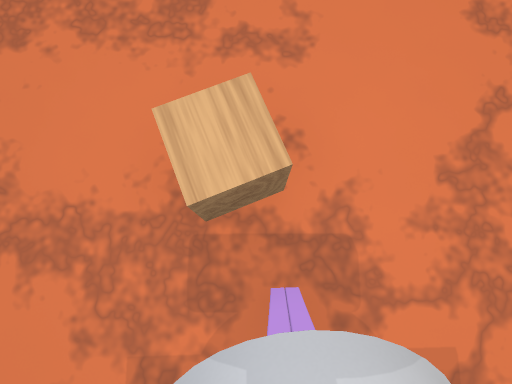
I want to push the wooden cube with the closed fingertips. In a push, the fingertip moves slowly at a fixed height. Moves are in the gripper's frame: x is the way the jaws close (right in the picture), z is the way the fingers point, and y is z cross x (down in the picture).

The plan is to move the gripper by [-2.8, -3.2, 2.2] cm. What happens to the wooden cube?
It slides, and turns clockwise by about 20° (seen from above).
